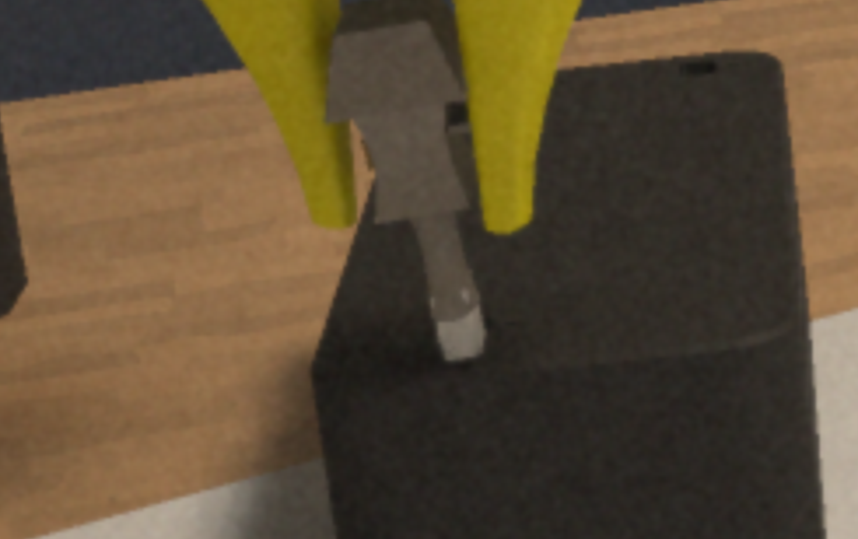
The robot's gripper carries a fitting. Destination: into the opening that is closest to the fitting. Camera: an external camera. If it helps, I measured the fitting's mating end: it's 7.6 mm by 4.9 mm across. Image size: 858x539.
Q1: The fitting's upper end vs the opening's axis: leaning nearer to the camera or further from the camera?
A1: Nearer
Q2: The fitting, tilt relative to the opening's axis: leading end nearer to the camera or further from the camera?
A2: Further
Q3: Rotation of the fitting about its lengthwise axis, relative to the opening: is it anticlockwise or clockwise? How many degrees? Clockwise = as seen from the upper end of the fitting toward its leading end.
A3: Unclear from this view: probably between 17.0° clockwise and 11.0° anticlockwise. I'd look again from closer, or from another side.
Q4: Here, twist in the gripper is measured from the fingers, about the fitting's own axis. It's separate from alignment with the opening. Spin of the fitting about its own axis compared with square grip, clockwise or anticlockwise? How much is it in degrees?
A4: Hard to tell from this view: probably between 6.0° anticlockwise and 34.0° anticlockwise. I'd look again from closer, or from another side.
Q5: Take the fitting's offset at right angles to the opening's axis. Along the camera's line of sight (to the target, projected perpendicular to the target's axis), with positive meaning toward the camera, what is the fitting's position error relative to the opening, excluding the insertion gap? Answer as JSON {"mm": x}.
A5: {"mm": 11.0}
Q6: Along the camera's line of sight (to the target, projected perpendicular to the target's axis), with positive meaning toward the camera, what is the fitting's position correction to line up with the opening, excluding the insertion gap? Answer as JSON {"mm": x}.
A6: {"mm": -11.0}
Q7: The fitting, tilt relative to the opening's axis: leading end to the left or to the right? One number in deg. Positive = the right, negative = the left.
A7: +5.0
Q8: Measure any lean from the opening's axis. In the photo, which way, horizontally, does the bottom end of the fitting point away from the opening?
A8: Right
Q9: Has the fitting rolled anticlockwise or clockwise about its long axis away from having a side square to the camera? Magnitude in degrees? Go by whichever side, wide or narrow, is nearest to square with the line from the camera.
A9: Unclear from this view: somewhere between 23.0° clockwise and 5.0° anticlockwise. I'd look again from closer, or from another side.
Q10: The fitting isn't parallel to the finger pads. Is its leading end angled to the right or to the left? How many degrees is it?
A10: Right, 5.2°
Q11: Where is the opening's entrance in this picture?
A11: [469, 327]
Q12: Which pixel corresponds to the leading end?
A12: [465, 346]
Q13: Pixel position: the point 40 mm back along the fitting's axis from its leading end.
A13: [394, 52]
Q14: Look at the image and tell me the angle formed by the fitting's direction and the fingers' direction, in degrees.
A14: 7.1°
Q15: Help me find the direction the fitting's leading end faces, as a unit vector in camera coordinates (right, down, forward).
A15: [0.18, 0.90, 0.40]
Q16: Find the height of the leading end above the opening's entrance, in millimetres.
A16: 1.0 mm
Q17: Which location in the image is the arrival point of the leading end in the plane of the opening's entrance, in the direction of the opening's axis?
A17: [466, 353]
